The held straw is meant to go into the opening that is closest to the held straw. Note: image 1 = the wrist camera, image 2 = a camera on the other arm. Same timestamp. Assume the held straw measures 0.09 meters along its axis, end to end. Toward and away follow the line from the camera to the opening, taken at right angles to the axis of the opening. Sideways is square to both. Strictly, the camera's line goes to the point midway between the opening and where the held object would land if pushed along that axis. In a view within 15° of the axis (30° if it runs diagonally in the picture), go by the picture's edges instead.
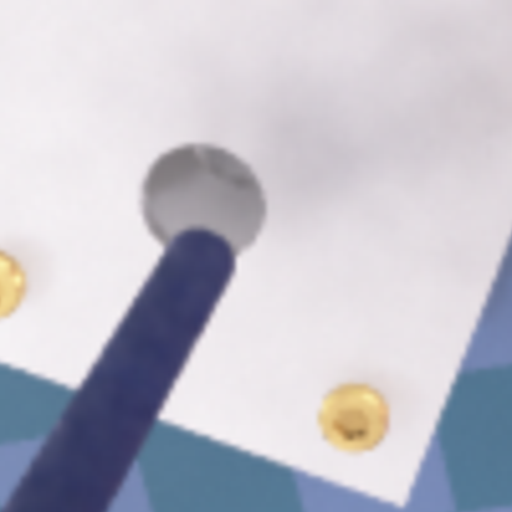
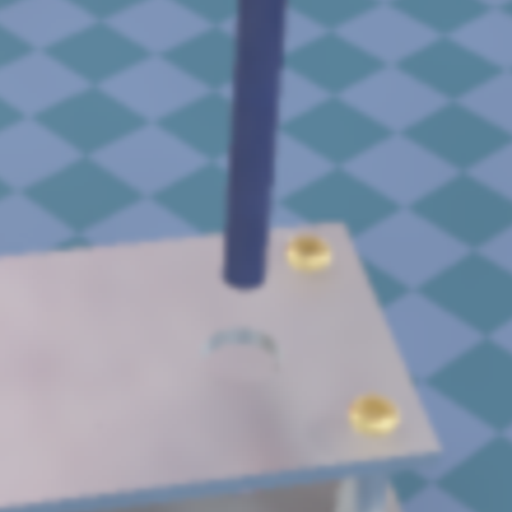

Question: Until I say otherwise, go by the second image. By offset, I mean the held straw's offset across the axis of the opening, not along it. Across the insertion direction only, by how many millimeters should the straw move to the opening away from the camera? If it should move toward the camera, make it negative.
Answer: -1.7 mm

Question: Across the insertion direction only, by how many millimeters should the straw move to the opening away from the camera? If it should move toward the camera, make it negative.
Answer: -1.7 mm

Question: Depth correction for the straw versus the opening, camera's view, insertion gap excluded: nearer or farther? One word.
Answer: nearer
